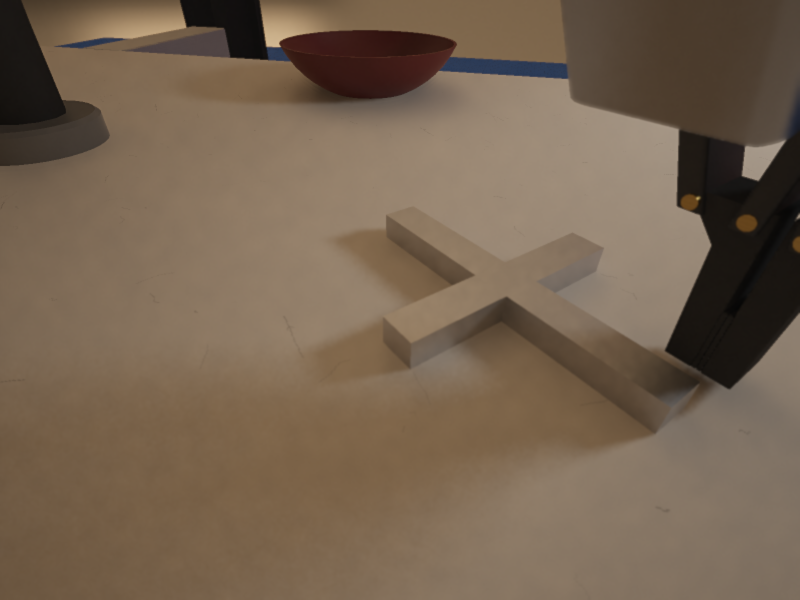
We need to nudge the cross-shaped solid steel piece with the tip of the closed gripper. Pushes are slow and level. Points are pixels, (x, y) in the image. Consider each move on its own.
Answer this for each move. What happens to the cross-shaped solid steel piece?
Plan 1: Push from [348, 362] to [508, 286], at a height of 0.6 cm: It slides along with almost no turn.
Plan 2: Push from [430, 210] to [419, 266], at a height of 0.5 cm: It slides, and turns counterclockwise by about 30° (seen from above).
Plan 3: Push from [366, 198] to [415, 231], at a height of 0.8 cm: It slides along with almost no turn.
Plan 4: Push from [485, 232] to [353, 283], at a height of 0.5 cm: It slides, and turns counterclockwise by about 45° (seen from above).
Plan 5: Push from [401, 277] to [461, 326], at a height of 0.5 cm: It slides, and turns counterclockwise by about 20° (seen from above).
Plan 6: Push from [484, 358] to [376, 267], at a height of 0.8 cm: It slides, and turns clockwise by about 45° (seen from above).
